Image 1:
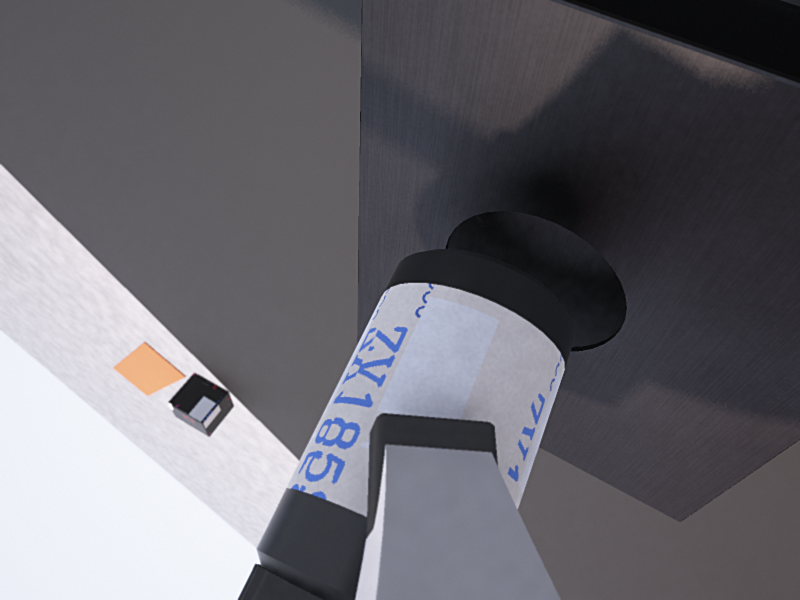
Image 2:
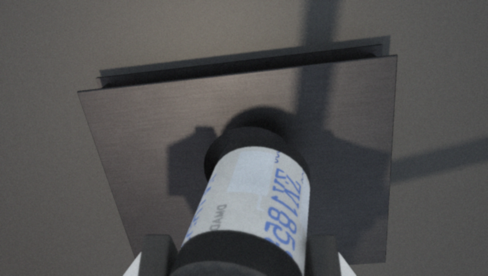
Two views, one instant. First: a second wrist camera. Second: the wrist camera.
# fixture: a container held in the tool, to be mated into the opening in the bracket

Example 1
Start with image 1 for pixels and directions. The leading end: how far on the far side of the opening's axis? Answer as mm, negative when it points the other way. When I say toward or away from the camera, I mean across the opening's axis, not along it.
-6
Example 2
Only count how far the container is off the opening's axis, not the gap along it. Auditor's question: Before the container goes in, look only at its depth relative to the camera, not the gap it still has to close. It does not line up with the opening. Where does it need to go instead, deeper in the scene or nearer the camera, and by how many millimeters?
Deeper in the scene, 6 mm
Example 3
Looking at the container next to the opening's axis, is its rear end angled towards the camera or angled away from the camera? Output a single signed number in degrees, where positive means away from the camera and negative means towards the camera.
9
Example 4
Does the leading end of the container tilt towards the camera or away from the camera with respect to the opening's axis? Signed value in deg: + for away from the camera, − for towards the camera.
-9
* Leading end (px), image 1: (485, 300)
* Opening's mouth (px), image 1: (530, 286)
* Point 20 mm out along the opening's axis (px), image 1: (493, 351)
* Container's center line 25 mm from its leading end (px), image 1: (440, 407)
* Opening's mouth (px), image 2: (249, 168)
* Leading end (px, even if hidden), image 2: (263, 172)
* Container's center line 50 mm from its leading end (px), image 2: (239, 272)
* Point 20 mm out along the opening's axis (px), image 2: (248, 193)
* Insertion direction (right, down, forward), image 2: [0.04, -0.44, 0.90]
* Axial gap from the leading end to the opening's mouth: 14 mm
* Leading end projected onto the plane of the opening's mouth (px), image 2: (263, 156)
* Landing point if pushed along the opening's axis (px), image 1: (511, 256)
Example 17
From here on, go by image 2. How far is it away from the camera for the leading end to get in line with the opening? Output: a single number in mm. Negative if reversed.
7
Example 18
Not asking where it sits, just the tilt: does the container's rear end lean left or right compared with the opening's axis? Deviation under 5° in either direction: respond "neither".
Left
